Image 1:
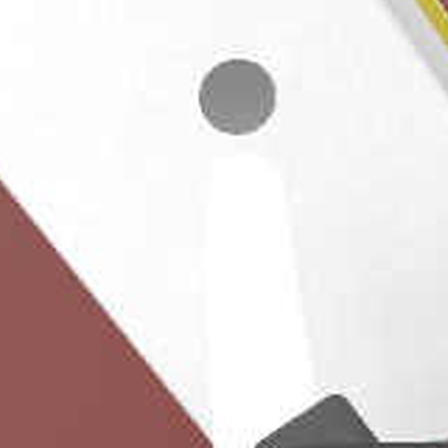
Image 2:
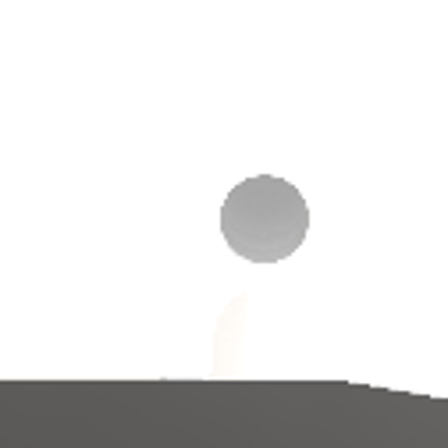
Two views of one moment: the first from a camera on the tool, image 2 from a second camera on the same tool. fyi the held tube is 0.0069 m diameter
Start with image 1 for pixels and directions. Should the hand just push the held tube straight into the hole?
Yes. It's lined up and straight, so push it straight in.
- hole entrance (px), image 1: (237, 97)
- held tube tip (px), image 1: (246, 195)
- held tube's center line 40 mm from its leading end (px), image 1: (267, 409)
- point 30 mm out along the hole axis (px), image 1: (247, 206)
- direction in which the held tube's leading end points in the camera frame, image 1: [-0.01, -0.44, 0.90]
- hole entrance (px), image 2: (264, 219)
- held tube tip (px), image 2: (262, 335)
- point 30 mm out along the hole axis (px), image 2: (262, 348)
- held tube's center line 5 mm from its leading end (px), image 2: (262, 360)
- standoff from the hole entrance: 27 mm
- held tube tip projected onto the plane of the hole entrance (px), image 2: (264, 220)
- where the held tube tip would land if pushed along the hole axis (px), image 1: (237, 96)
